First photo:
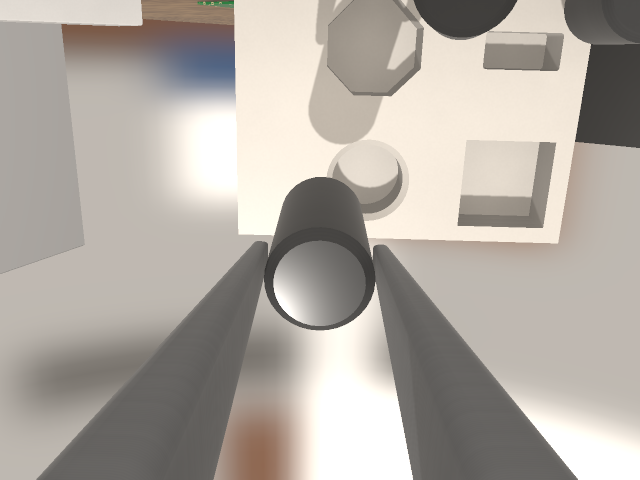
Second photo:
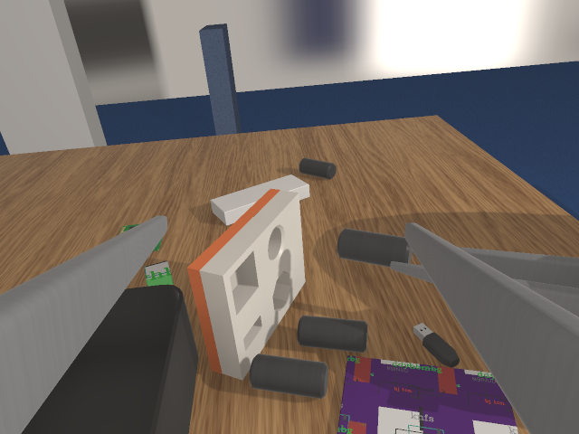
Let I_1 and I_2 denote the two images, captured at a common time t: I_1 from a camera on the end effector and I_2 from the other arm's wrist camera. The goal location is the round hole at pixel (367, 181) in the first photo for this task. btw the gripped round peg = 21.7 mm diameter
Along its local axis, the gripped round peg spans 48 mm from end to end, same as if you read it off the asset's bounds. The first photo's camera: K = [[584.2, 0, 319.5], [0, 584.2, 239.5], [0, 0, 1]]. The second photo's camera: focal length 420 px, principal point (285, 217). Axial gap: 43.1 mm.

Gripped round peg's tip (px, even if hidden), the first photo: (321, 214)
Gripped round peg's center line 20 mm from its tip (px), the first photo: (320, 238)
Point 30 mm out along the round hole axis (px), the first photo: (374, 204)
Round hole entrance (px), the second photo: (276, 244)
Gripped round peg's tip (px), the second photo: (340, 242)
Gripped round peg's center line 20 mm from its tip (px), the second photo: (368, 247)
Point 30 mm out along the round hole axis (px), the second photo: (315, 251)
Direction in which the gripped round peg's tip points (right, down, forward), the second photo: [-0.91, -0.14, 0.40]
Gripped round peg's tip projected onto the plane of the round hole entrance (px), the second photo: (285, 233)
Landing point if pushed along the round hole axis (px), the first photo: (322, 179)

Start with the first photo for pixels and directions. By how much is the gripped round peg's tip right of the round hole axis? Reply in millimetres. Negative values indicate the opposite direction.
-15.3

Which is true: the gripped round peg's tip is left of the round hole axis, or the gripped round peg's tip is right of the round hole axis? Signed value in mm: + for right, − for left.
-15.3

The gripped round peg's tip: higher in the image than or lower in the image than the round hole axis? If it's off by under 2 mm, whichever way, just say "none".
none

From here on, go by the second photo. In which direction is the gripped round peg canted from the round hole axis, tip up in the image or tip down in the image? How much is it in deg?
0°
